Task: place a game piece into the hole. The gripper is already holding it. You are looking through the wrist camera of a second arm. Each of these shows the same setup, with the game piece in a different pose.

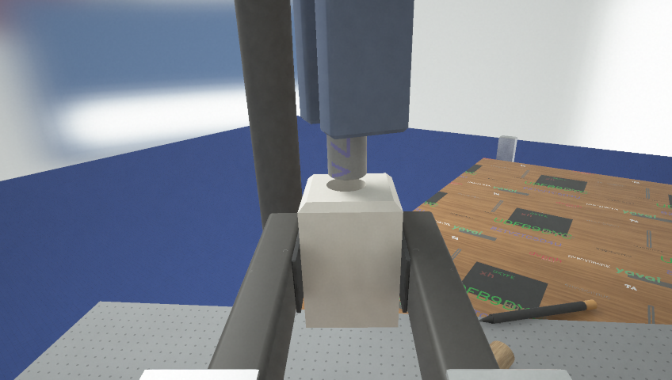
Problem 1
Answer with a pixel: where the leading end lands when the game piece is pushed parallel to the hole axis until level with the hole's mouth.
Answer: (347, 186)

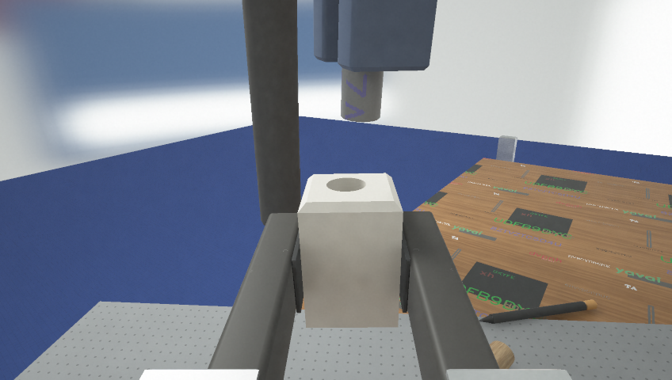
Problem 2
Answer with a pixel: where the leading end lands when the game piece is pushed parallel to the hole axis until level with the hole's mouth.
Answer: (360, 182)

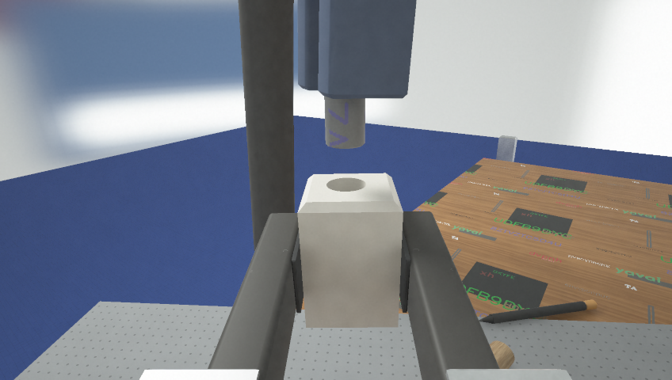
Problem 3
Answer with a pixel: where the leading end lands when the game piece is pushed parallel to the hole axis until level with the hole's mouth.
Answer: (346, 184)

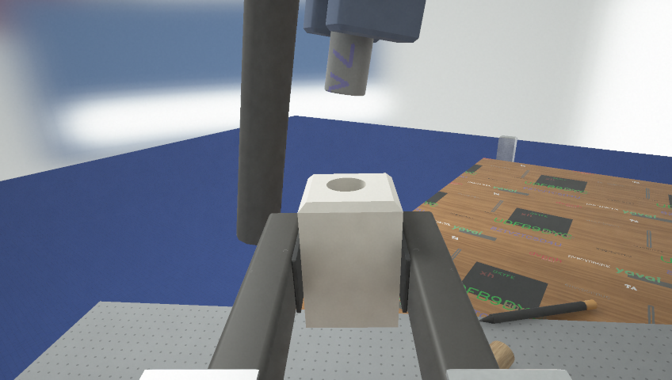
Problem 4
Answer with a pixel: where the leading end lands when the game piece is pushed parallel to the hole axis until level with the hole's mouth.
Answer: (346, 184)

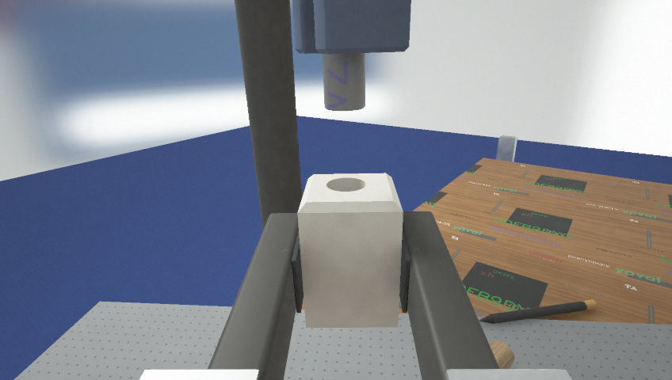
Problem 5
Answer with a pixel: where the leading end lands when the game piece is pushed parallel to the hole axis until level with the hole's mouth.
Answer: (346, 184)

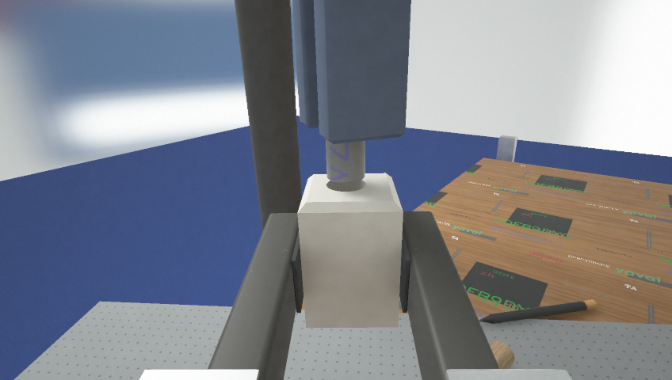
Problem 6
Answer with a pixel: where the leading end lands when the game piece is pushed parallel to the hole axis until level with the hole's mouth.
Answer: (345, 184)

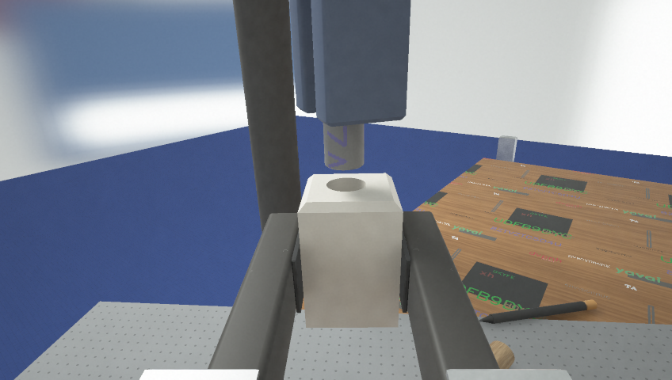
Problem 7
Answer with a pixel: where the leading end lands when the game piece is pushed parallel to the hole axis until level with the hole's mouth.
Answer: (344, 187)

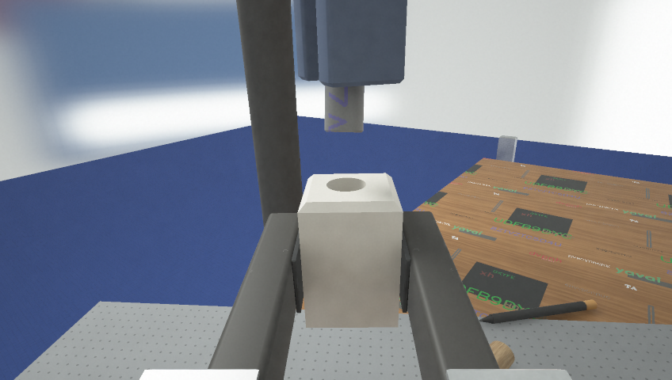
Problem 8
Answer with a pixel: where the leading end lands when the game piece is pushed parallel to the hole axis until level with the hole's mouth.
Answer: (344, 181)
